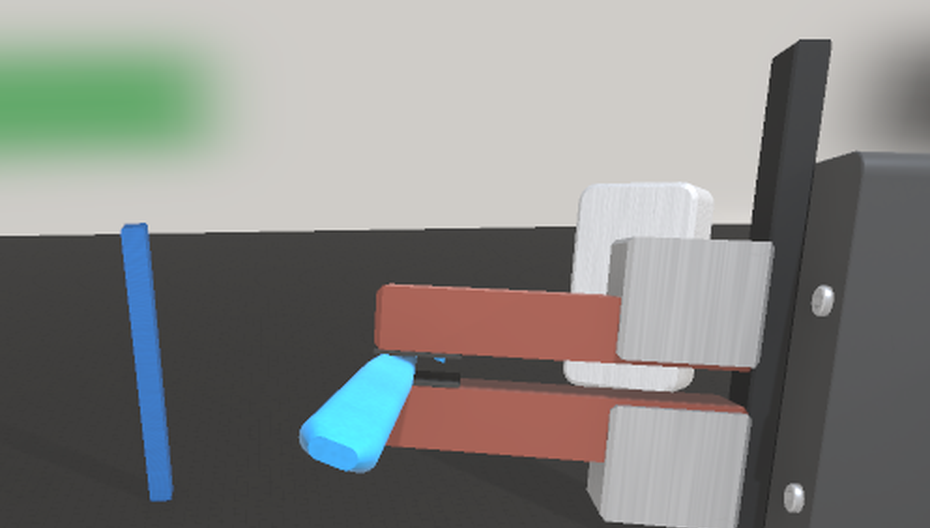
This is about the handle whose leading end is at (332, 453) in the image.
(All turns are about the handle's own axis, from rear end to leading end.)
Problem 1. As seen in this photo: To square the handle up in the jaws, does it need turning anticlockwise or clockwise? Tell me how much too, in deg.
18° anticlockwise
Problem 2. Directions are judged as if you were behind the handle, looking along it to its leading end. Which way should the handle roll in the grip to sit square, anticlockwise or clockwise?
Clockwise
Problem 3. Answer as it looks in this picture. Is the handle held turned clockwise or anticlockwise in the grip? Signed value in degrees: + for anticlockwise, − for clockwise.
-18
